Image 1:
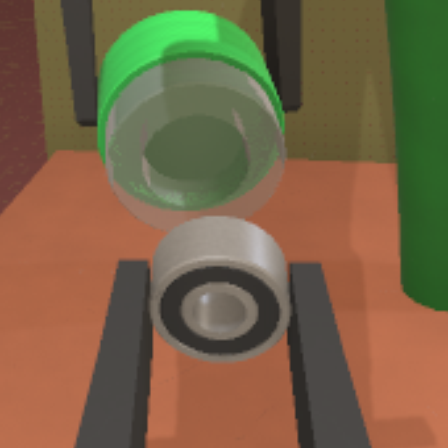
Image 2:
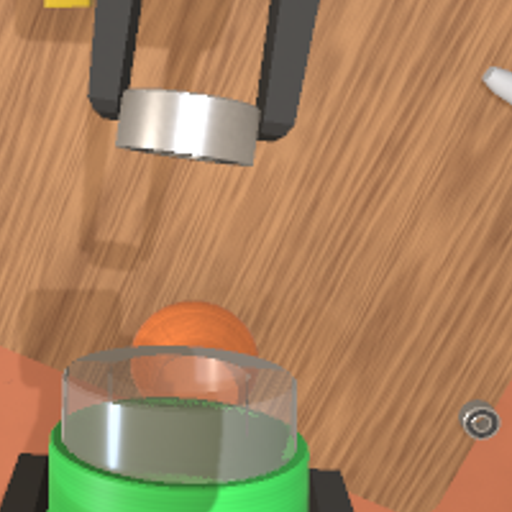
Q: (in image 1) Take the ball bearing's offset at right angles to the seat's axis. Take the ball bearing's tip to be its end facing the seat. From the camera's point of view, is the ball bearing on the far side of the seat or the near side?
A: The near side
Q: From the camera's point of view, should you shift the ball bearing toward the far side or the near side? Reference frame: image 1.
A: The far side
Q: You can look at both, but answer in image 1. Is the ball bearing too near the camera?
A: Yes
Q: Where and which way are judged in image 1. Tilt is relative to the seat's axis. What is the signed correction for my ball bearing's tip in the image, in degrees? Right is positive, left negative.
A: -7°
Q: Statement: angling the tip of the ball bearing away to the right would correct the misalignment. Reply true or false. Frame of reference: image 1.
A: false
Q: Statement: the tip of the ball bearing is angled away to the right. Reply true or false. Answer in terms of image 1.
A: true
